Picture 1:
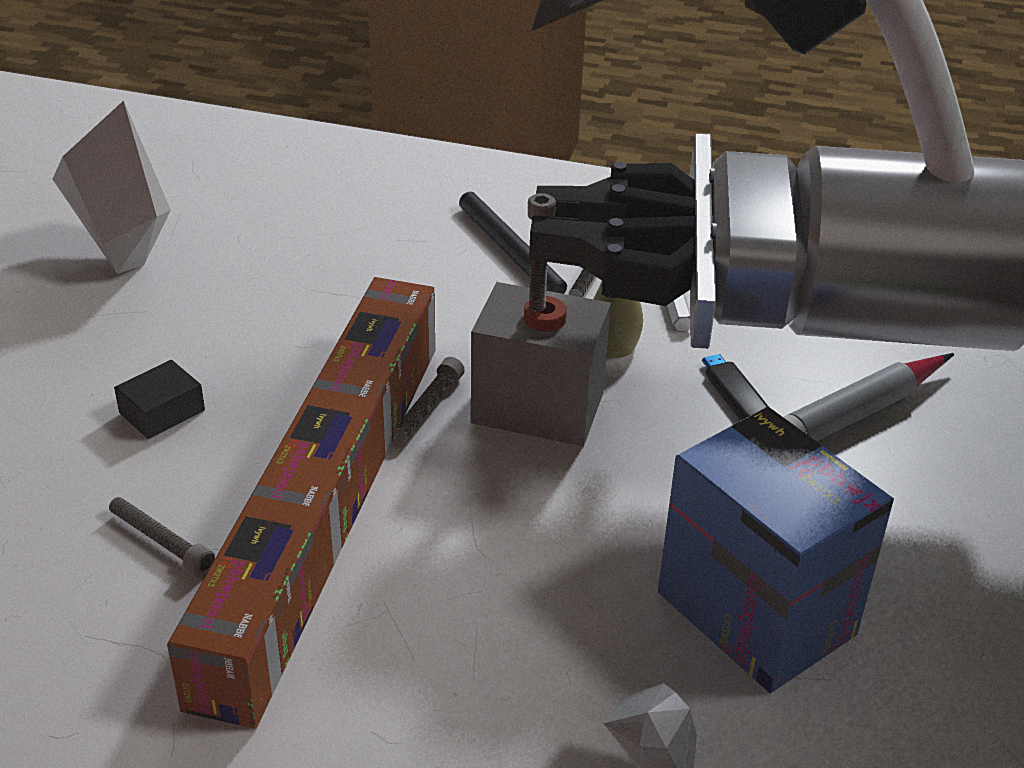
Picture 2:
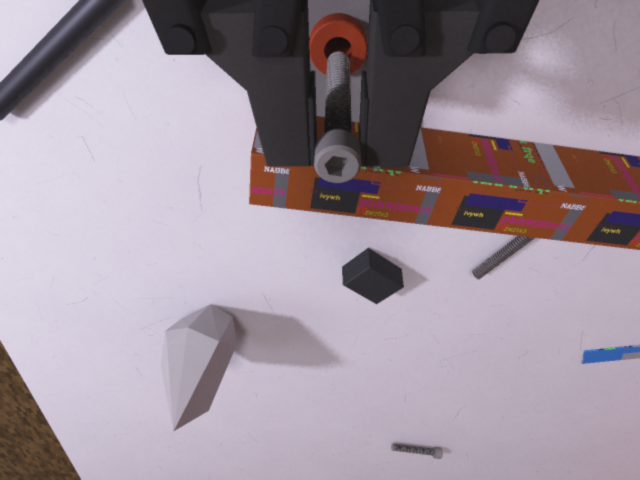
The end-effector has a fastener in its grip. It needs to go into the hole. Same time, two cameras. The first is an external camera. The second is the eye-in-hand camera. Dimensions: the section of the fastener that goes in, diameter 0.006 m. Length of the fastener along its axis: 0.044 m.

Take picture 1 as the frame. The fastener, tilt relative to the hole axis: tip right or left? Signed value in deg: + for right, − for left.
0
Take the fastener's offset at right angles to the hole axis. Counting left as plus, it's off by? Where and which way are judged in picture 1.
3 mm
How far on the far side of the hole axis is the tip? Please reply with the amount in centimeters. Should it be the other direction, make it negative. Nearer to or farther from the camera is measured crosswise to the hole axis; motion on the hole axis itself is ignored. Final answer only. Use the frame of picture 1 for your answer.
0.0
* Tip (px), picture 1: (537, 306)
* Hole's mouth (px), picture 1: (545, 307)
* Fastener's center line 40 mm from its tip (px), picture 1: (541, 210)
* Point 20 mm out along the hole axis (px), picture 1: (547, 260)
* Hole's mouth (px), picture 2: (338, 50)
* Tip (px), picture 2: (338, 62)
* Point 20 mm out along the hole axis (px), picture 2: (337, 90)
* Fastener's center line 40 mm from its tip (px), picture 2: (337, 153)
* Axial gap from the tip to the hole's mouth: 0.0 cm
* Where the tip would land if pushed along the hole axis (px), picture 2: (338, 61)
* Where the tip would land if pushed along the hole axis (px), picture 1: (537, 307)
